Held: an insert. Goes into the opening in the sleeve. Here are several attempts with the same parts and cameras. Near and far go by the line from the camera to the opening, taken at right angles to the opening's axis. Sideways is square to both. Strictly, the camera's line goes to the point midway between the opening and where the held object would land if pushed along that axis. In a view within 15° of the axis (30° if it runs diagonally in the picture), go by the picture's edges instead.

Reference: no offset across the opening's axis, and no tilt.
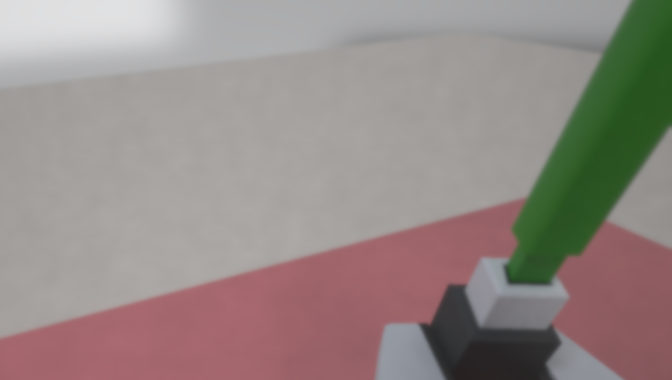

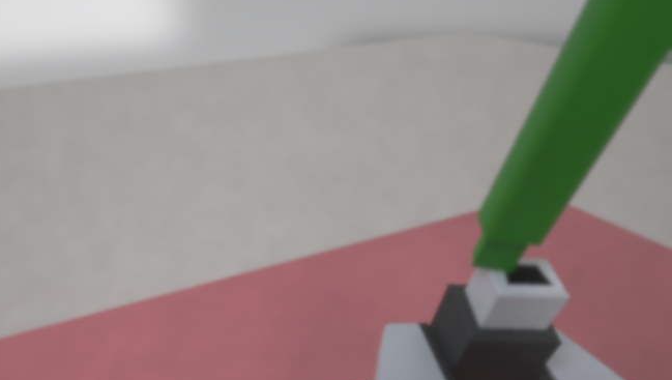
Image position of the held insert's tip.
(488, 262)

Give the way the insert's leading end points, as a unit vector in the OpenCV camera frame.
[-0.06, 0.73, 0.68]

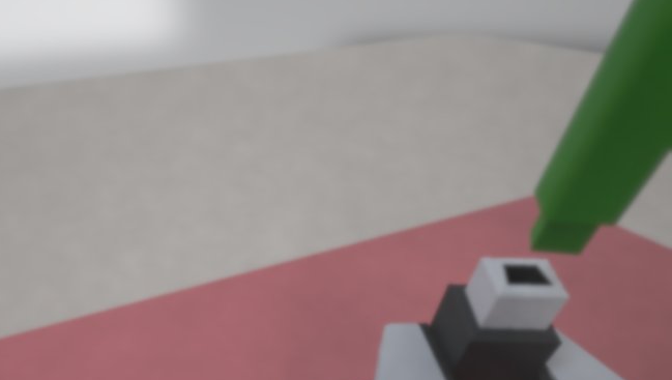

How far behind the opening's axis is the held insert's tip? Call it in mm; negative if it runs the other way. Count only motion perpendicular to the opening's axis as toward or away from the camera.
-3.4

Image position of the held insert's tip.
(550, 243)

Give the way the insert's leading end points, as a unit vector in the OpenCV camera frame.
[0.07, 0.66, 0.75]

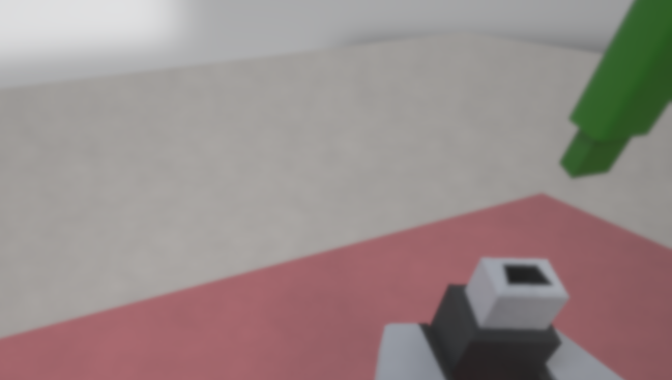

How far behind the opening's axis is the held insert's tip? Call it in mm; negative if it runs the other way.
+5.6

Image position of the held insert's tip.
(580, 168)

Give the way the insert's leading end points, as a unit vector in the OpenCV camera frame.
[-0.01, 0.70, 0.71]

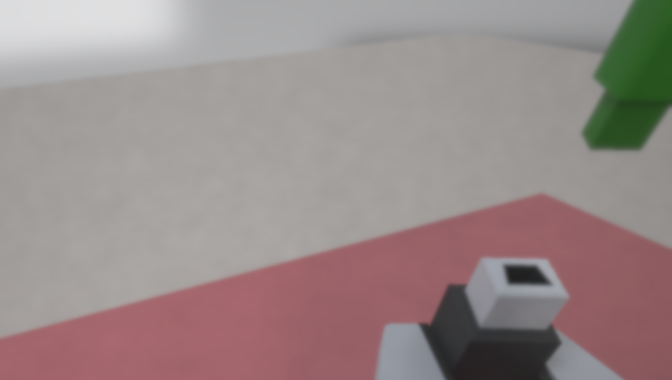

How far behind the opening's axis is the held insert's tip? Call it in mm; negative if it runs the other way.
0.0

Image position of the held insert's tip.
(606, 142)

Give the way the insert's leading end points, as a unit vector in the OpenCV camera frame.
[-0.01, 0.72, 0.69]

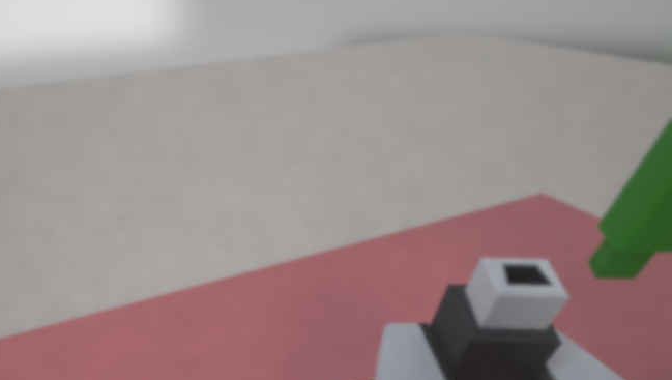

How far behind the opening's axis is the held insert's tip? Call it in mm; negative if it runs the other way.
+7.2

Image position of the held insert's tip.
(607, 270)

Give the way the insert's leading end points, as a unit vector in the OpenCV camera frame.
[-0.01, 0.72, 0.69]

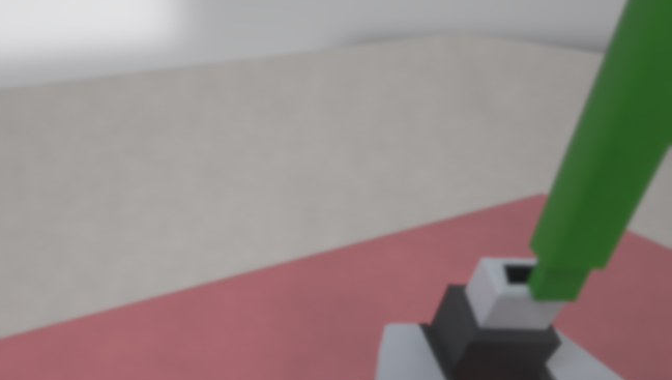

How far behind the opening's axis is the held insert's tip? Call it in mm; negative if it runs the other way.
-1.6

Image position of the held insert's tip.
(547, 293)

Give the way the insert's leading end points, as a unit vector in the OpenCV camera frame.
[0.02, 0.81, 0.58]

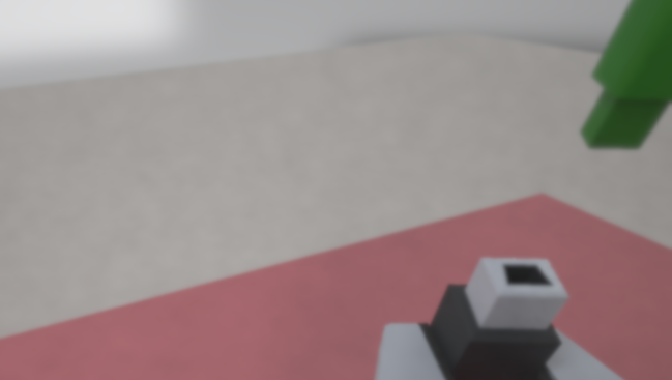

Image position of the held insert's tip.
(605, 141)

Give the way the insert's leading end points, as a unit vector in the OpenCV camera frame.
[-0.01, 0.72, 0.69]
